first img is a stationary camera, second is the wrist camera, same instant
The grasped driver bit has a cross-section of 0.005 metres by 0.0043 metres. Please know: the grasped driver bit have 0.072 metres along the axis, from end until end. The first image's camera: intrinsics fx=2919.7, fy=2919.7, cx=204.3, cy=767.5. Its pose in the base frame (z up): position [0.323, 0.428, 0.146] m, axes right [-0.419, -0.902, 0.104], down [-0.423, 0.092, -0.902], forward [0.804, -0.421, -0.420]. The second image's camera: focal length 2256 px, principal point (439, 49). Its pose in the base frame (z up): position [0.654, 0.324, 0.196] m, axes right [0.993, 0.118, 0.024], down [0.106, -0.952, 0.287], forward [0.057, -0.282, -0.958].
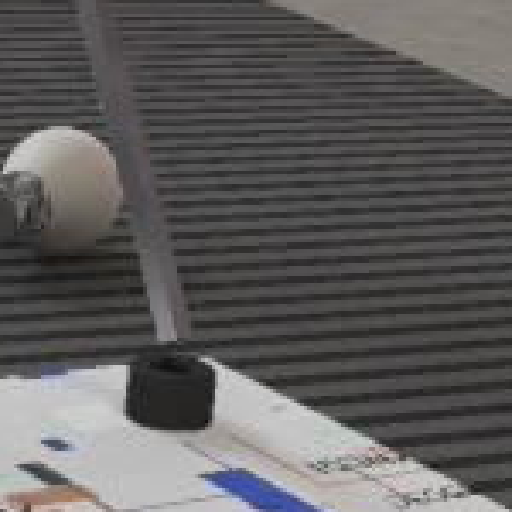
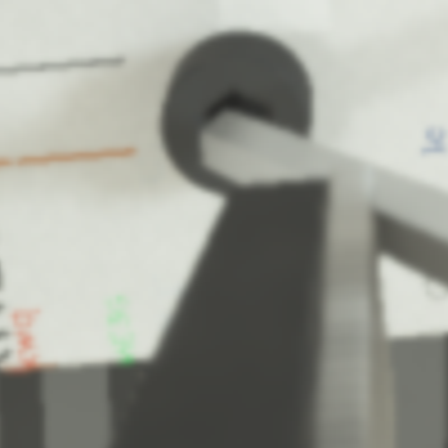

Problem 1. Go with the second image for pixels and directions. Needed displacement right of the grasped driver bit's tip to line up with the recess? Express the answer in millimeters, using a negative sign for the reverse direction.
0
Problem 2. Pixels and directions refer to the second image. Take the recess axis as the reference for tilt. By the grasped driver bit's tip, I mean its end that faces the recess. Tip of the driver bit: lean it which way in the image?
Right
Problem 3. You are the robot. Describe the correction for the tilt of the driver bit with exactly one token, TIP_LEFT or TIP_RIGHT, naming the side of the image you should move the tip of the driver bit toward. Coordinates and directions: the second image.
TIP_RIGHT
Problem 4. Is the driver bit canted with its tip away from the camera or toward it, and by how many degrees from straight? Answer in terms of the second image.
Tip away from the camera, 17°
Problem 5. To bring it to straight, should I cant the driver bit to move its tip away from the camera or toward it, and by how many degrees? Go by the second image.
Tip toward the camera, 17°
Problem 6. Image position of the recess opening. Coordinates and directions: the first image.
(173, 366)
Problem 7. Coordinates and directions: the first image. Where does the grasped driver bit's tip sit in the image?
(176, 339)
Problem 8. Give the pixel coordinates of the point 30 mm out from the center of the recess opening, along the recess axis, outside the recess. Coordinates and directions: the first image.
(197, 135)
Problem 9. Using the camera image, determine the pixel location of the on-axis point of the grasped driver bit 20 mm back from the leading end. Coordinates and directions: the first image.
(138, 186)
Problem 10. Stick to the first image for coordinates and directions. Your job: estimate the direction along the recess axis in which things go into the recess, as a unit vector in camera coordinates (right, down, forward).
[-0.10, 0.90, 0.42]
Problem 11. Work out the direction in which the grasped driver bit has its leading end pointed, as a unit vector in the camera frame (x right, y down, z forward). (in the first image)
[0.23, 0.92, 0.33]
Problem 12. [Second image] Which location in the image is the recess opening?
(235, 128)
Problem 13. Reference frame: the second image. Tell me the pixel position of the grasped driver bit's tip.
(230, 143)
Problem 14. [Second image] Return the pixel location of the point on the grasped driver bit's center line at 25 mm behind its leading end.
(303, 175)
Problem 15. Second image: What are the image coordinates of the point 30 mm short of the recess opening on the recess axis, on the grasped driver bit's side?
(205, 282)
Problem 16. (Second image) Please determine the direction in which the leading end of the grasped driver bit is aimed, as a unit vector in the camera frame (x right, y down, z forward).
[-0.27, -0.04, 0.96]
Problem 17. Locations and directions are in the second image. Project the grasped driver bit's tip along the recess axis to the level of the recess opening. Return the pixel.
(233, 127)
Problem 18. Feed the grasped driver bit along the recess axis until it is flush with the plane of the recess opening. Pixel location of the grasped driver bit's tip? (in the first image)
(173, 366)
